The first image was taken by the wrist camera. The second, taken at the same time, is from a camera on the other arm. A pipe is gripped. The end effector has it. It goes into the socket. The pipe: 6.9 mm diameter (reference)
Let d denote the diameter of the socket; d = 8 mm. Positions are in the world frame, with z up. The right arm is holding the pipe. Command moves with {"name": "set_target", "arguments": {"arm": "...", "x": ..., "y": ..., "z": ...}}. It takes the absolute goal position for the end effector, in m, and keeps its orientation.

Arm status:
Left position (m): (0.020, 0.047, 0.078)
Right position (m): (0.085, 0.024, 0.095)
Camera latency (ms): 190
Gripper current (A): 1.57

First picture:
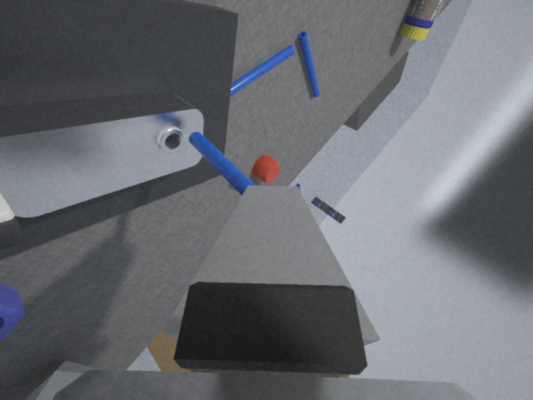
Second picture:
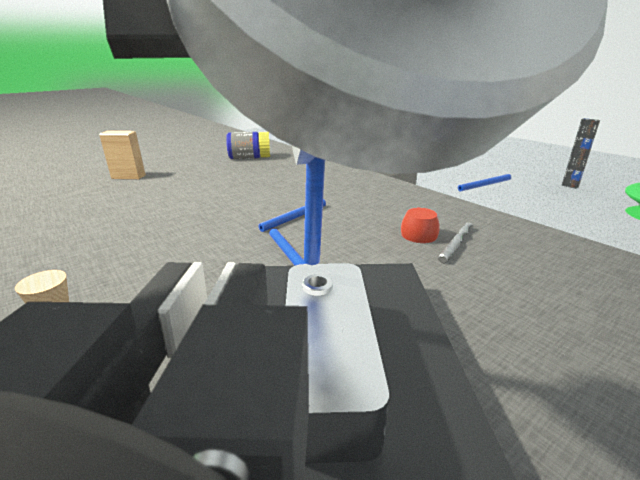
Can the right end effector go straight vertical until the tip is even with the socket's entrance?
{"name": "set_target", "arguments": {"arm": "right", "x": 0.085, "y": 0.024, "z": 0.090}}
